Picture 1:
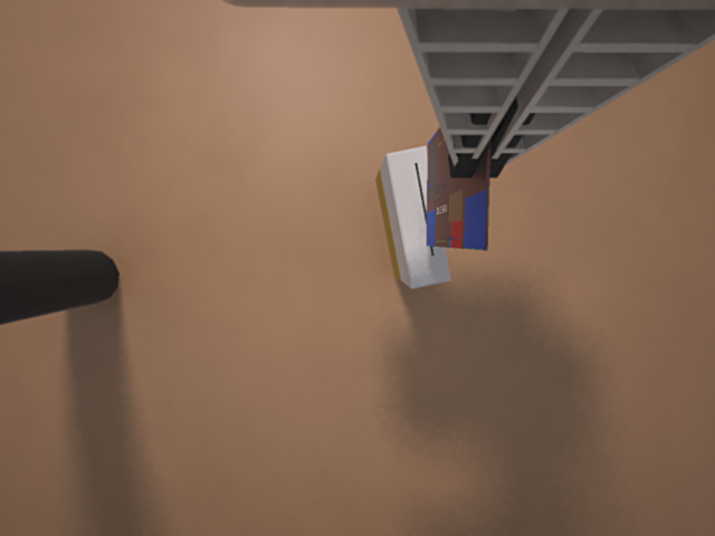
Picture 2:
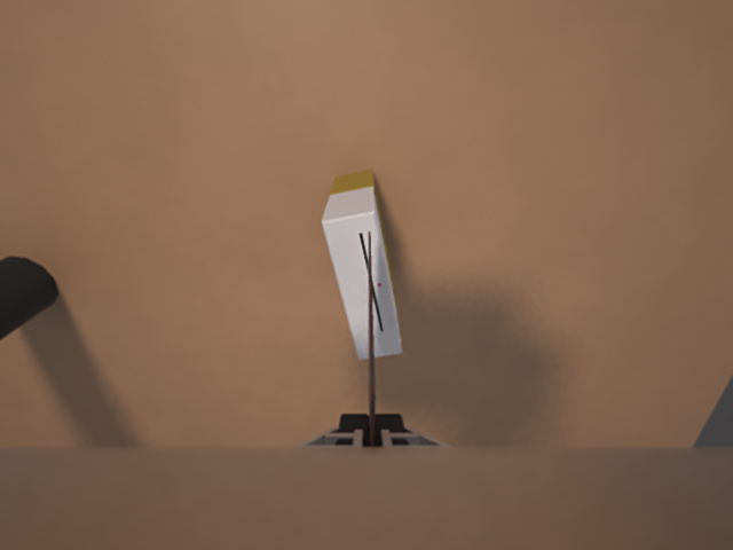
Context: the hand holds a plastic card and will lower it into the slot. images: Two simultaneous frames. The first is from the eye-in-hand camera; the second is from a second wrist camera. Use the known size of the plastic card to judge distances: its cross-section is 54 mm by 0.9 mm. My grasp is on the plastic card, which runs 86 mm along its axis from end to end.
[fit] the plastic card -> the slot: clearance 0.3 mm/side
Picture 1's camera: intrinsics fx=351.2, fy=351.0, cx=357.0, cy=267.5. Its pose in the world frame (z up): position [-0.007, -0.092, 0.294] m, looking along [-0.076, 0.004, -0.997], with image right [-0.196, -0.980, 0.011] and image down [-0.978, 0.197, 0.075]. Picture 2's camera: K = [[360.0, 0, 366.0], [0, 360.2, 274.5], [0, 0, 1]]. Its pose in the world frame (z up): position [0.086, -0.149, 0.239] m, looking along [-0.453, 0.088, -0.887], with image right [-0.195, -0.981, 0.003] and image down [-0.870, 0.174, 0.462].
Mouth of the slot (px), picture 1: [424, 209]
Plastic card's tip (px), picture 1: [427, 195]
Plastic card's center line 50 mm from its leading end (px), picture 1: [454, 178]
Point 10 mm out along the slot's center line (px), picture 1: [428, 208]
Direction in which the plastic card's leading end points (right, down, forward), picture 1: [-0.01, -0.08, 1.00]
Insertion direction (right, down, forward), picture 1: [-0.01, -0.08, 1.00]
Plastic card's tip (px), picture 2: [369, 290]
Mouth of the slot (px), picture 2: [372, 285]
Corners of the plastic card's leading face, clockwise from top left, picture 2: [368, 234], [370, 234], [370, 337], [368, 337]
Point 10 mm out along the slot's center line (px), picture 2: [372, 296]
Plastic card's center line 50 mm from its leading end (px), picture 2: [370, 371]
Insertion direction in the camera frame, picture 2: [0.00, -0.46, 0.89]
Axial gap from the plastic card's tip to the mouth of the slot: 15 mm
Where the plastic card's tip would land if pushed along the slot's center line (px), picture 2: [368, 273]
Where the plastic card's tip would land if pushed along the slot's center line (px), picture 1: [422, 198]

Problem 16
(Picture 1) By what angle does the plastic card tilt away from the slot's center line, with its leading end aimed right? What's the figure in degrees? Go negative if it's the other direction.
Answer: 0

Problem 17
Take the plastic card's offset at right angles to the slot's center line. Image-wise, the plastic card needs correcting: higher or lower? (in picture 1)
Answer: Lower

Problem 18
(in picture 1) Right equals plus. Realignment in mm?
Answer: 2 mm

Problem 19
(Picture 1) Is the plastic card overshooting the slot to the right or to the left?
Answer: left

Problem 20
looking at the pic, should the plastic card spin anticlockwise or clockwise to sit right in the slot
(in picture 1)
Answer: anticlockwise

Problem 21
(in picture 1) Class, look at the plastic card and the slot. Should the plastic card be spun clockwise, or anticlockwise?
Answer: anticlockwise
